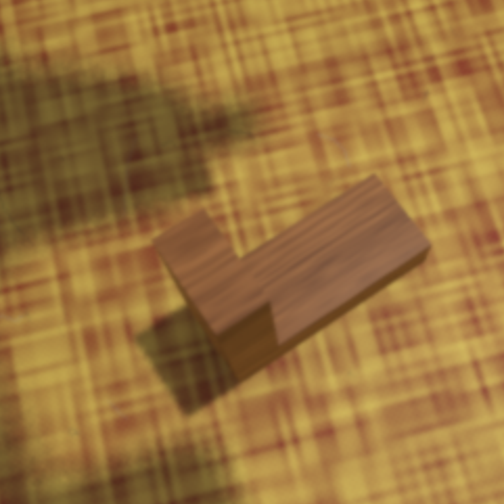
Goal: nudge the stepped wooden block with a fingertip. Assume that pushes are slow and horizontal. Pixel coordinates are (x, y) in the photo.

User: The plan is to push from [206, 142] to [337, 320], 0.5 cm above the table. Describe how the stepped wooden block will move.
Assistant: It slides, and turns clockwise by about 55° (seen from above).
